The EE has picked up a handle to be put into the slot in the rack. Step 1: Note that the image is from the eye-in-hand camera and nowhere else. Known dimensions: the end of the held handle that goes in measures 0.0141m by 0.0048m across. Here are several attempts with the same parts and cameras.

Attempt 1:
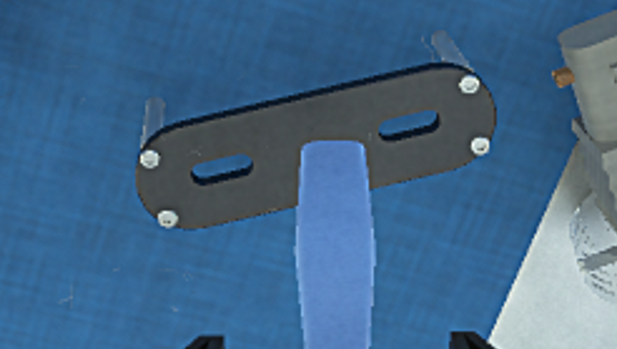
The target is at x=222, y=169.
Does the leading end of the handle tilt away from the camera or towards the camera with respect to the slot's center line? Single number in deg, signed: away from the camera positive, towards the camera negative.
5
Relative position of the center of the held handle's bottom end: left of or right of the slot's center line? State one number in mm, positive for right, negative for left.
26
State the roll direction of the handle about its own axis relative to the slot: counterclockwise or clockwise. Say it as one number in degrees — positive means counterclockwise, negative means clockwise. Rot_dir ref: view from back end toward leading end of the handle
-11
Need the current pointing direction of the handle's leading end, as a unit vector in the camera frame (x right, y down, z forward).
[0.02, -0.29, 0.96]

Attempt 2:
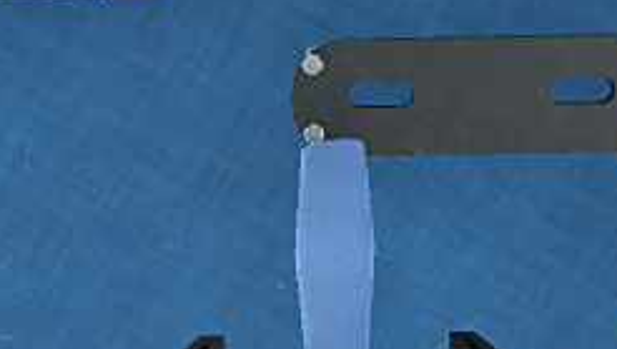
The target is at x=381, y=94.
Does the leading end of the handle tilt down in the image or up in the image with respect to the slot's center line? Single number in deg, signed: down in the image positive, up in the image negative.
-10
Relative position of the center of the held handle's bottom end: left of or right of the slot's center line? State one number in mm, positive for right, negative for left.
-11
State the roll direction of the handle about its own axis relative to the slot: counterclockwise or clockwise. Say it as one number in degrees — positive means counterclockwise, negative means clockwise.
6
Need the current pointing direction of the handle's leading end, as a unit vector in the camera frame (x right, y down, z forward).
[0.02, -0.29, 0.96]

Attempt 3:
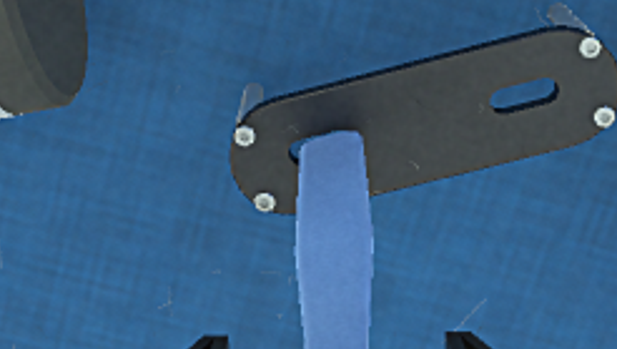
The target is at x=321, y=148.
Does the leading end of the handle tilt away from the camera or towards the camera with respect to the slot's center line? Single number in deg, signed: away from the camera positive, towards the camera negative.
-1
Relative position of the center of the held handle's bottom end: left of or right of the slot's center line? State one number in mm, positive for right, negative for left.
2
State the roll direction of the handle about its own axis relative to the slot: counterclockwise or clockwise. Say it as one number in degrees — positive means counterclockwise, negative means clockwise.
0
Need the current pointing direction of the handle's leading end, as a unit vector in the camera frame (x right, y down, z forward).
[0.02, -0.30, 0.95]

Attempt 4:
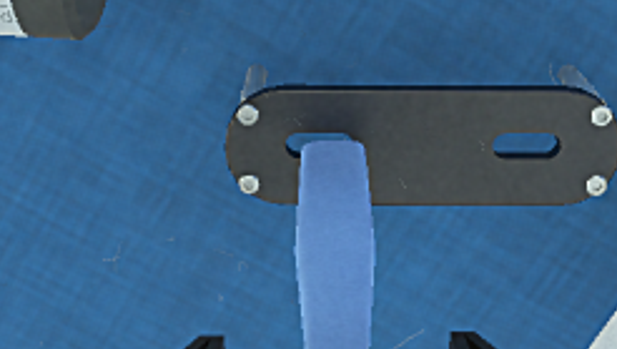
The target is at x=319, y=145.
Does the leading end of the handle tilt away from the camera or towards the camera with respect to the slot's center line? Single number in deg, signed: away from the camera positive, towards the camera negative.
0
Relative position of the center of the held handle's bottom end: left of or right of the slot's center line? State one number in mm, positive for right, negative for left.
3
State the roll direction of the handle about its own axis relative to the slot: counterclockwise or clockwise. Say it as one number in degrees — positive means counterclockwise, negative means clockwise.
1
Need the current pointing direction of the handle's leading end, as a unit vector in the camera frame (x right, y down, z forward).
[0.02, -0.29, 0.96]
